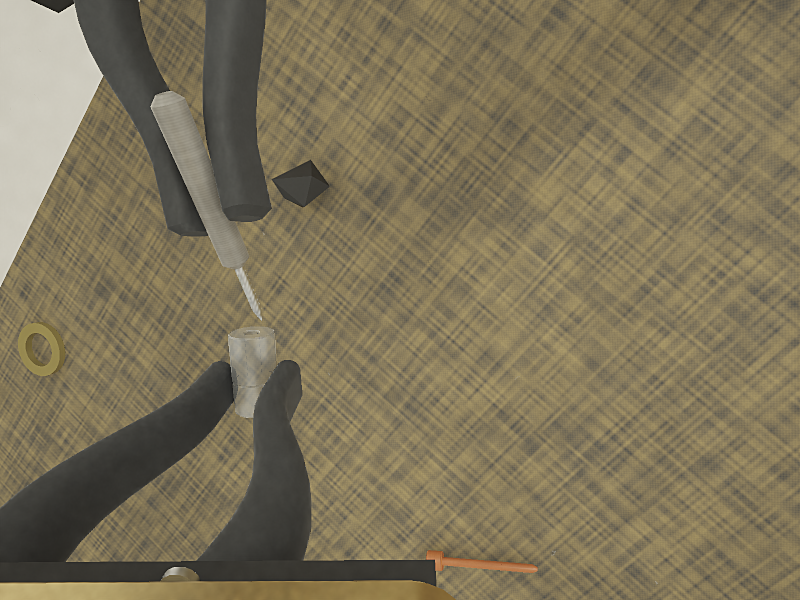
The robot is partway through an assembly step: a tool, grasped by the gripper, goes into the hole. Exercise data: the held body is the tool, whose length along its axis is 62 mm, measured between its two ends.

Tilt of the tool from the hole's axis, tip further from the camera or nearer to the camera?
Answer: Further

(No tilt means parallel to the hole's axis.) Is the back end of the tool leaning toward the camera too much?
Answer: Yes

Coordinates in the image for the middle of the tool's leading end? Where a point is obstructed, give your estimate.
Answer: (261, 320)

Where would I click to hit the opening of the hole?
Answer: (251, 332)

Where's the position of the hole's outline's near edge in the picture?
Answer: (251, 334)

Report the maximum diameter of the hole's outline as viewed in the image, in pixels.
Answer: 15

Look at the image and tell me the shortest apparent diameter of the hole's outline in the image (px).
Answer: 4

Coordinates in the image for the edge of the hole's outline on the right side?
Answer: (258, 331)

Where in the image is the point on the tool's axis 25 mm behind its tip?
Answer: (228, 244)

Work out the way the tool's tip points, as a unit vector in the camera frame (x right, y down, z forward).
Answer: [0.17, 0.80, 0.57]

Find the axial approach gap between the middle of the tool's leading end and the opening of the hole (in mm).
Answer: 4

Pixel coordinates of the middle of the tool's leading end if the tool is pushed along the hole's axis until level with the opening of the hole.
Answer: (262, 331)
